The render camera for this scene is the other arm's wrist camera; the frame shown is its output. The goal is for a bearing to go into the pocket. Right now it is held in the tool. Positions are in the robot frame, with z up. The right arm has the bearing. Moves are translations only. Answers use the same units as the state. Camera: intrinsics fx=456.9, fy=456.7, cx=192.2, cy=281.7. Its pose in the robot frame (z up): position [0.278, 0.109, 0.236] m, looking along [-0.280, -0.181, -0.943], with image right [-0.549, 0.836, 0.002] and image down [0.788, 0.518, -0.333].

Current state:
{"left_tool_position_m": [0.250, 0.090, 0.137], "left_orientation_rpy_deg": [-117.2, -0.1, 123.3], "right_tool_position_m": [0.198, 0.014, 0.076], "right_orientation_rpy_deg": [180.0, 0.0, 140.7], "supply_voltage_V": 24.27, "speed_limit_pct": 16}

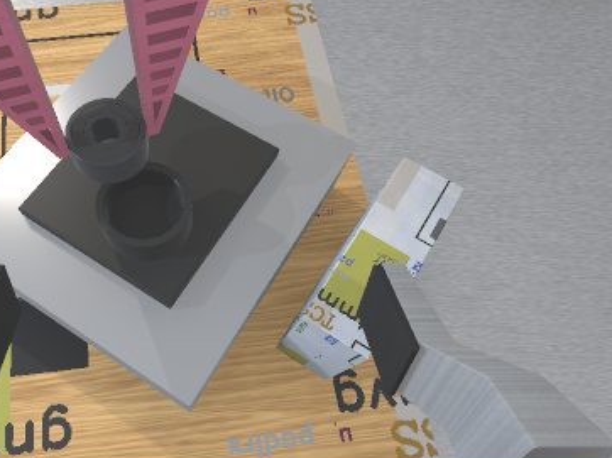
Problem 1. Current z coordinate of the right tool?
0.076

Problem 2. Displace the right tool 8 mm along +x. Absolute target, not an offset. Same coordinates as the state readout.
[0.206, 0.014, 0.076]

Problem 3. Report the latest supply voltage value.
24.27 V
